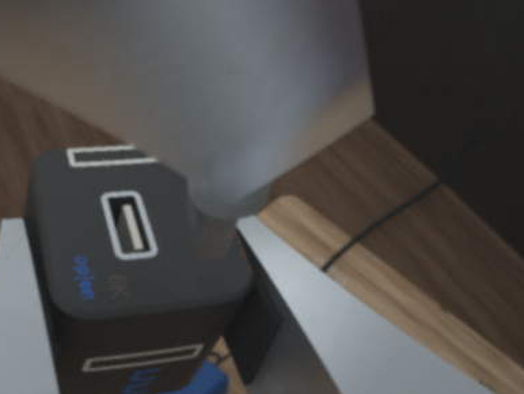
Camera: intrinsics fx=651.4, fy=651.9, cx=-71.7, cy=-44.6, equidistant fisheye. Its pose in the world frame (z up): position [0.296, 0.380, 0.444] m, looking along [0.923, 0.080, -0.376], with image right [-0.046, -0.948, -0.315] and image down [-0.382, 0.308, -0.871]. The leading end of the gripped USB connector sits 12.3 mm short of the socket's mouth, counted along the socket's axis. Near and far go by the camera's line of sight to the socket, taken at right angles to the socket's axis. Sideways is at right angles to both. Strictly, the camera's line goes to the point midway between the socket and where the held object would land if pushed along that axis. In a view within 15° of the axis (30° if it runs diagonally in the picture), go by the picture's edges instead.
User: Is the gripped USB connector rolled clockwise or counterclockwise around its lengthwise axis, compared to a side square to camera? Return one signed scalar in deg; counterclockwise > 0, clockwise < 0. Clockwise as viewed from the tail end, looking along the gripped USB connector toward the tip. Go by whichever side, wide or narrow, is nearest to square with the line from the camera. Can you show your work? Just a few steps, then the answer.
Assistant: Across its tip, its midline runs from (189, 226) to (219, 225)
Square to the camera, that would run from (190, 222) to (219, 229)
So it's rolled about 20° counterclockwise
Answer: +20

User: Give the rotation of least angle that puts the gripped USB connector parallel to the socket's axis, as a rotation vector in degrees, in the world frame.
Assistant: [5, 0, 0]

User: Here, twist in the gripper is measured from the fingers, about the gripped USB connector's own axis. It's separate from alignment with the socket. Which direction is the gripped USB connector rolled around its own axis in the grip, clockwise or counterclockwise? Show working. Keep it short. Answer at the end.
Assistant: Across its tip, its midline runs from (189, 226) to (219, 225)
Square in the fingers, that would run from (190, 228) to (219, 224)
So it's rolled about 8° clockwise
Answer: Clockwise

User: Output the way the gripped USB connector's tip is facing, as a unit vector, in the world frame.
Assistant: [0.08, 0.22, -0.97]

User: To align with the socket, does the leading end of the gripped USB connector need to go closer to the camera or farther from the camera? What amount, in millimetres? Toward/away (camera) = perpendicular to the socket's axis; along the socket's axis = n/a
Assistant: Farther, 6.8 mm

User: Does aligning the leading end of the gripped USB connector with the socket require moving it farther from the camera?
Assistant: Yes

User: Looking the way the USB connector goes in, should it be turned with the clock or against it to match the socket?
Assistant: Against it

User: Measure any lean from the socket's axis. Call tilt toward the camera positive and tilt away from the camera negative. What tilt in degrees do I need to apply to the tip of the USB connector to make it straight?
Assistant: +3°

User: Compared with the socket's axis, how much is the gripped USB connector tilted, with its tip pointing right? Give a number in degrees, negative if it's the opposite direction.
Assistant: +4

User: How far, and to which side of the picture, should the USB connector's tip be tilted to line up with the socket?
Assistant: 4° to the left

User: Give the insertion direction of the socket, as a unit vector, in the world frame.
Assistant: [0.08, 0.31, -0.95]

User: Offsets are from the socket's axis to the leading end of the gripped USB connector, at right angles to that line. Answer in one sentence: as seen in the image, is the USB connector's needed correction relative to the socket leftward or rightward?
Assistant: Its needed correction is leftward.

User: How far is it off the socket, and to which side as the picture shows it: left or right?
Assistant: 11.4 mm to the right

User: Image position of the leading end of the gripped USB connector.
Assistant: (204, 226)

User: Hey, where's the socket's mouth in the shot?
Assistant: (128, 223)

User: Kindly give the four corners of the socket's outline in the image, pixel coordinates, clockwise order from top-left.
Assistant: (106, 197), (134, 195), (151, 251), (122, 254)

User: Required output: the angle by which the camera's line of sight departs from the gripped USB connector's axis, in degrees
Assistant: 40 degrees

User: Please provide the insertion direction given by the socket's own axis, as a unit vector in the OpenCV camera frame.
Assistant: [0.00, 0.89, 0.46]

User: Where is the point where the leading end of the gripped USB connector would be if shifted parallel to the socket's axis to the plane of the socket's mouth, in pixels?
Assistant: (182, 275)

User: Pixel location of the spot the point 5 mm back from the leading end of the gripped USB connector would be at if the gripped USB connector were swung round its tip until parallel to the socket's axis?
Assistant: (214, 203)

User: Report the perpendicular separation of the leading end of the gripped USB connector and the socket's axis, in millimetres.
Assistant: 13.3 mm

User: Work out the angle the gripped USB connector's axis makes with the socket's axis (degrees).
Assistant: 5 degrees
